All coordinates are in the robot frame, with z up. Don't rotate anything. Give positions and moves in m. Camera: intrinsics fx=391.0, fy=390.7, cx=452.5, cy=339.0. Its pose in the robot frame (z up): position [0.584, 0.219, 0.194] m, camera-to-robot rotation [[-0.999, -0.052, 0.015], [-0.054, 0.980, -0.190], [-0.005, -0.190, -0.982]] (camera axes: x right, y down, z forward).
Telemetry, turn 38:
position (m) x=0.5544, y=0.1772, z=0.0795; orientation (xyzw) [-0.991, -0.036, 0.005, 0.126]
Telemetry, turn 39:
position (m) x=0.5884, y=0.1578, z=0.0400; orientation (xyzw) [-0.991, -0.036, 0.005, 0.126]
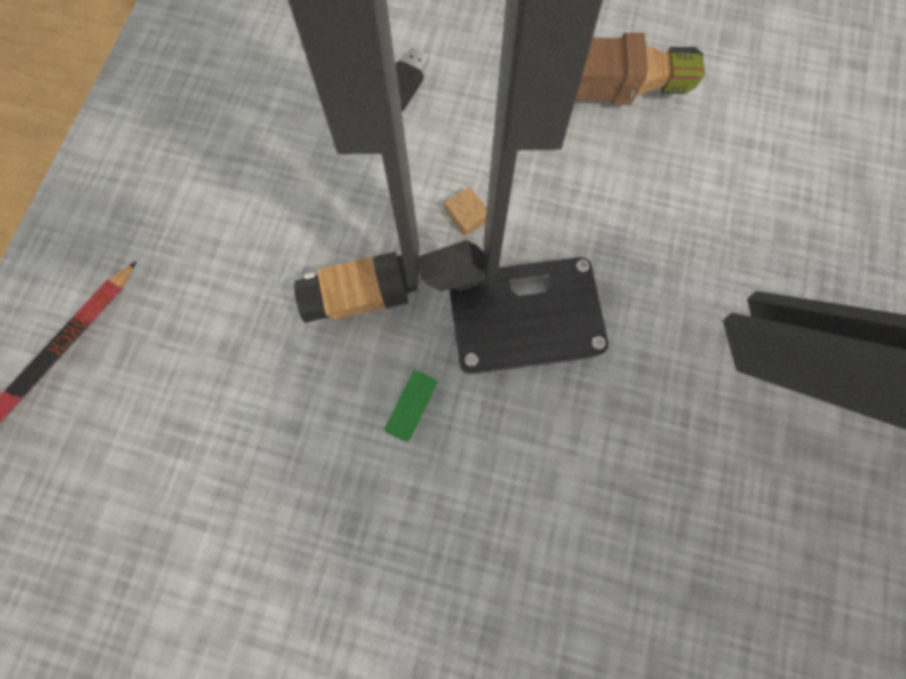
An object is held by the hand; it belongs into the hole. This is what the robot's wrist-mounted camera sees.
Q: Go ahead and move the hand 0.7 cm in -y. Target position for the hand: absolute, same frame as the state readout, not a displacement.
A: x=0.5884, y=0.1508, z=0.0400
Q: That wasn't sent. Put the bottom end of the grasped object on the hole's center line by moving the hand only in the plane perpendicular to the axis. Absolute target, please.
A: x=0.5596, y=0.1570, z=0.0400
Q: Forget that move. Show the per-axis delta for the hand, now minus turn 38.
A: x=0.0340, y=-0.0194, z=-0.0395
